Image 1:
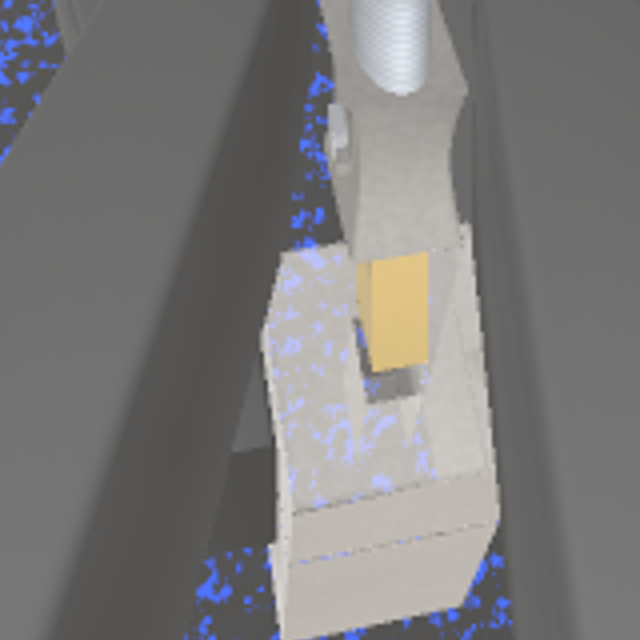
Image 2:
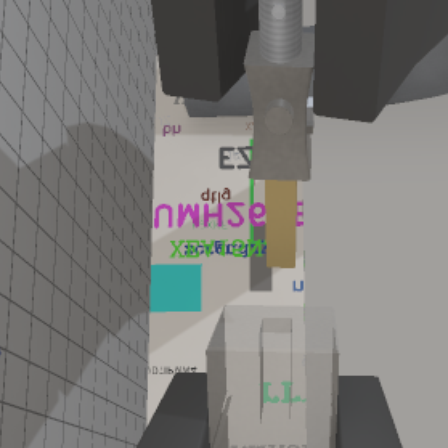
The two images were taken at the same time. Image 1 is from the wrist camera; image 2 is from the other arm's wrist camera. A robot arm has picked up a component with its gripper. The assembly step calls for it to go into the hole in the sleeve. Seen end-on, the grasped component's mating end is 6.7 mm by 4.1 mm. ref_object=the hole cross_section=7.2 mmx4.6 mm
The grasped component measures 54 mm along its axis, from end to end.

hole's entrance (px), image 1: [387, 356]
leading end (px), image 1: [391, 334]
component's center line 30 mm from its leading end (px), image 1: [390, 28]
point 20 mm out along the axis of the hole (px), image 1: [406, 258]
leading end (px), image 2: [281, 255]
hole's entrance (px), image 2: [276, 325]
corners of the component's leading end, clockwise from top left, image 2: [269, 243], [296, 243], [295, 268], [266, 268]
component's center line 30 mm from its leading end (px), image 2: [280, 37]
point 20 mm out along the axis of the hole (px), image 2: [276, 189]
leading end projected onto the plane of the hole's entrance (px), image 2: [281, 321]
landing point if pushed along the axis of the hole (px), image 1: [382, 380]
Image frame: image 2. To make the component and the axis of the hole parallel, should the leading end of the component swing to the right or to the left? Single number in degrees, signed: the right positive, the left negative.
0
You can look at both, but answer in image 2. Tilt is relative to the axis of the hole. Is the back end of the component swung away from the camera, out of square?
No
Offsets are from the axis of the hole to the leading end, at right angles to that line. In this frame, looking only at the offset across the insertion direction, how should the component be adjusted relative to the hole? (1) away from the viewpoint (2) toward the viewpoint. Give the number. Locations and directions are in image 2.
2
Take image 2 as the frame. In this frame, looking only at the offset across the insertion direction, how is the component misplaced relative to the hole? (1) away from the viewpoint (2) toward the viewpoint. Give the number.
1
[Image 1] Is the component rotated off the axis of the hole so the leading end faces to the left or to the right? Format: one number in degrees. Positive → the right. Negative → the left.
8
